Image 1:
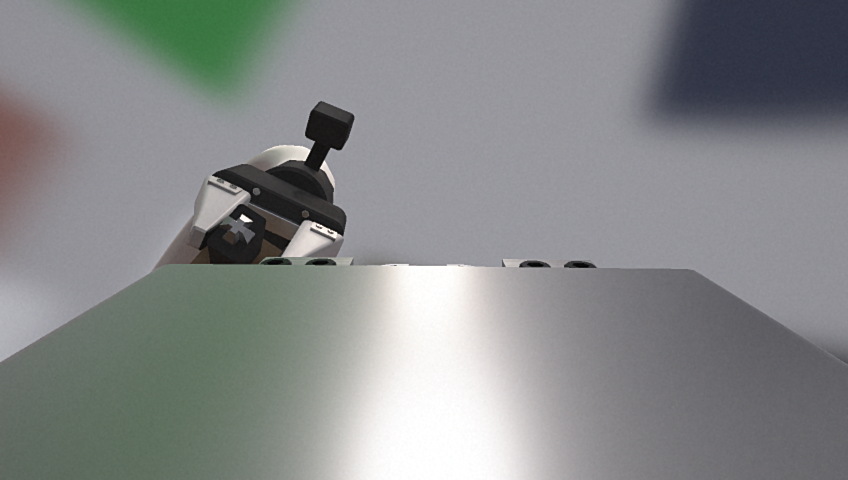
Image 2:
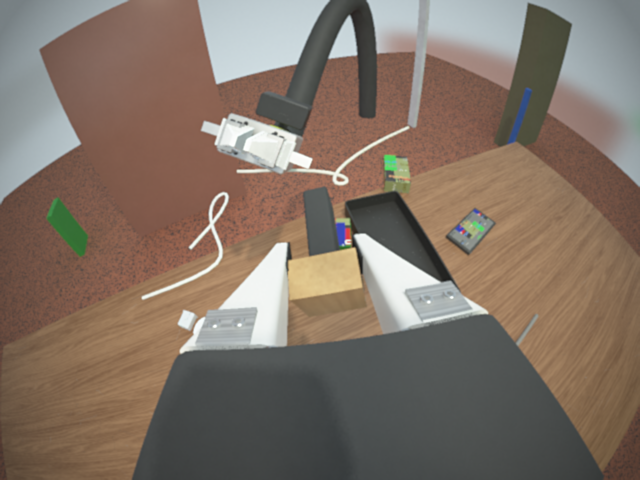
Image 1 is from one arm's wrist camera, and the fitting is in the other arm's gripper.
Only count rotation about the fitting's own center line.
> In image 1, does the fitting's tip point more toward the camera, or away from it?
toward
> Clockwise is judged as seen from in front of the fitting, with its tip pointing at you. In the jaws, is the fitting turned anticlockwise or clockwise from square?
clockwise
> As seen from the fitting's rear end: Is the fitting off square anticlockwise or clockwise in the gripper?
anticlockwise
